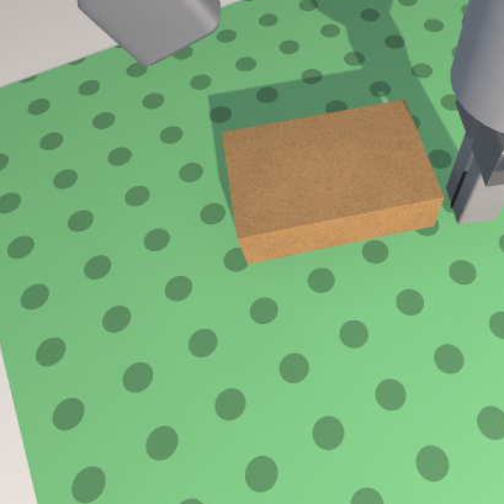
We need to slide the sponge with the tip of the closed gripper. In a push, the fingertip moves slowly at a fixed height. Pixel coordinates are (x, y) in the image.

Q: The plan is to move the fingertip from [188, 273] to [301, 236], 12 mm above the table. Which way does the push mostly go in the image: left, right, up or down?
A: right

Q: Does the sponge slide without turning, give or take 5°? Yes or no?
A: No
